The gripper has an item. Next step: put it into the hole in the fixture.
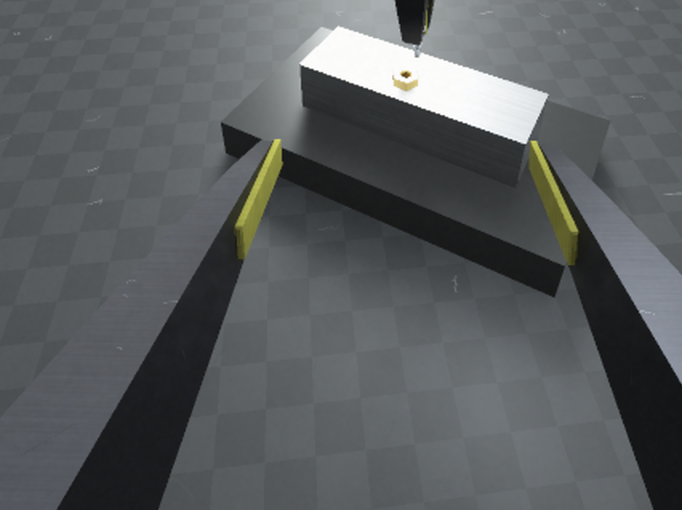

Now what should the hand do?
Swing the item's back end 9° away from the camera, pivoting on its bottom. Shift the item 4.1 mm left and 3.2 mm toward the camera. Then slide it straight in.
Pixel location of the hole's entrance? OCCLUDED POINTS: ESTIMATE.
[405, 74]
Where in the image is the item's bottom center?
[417, 55]
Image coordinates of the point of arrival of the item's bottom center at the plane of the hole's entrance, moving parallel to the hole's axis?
[415, 70]
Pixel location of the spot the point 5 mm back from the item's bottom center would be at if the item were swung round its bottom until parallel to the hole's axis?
[417, 46]
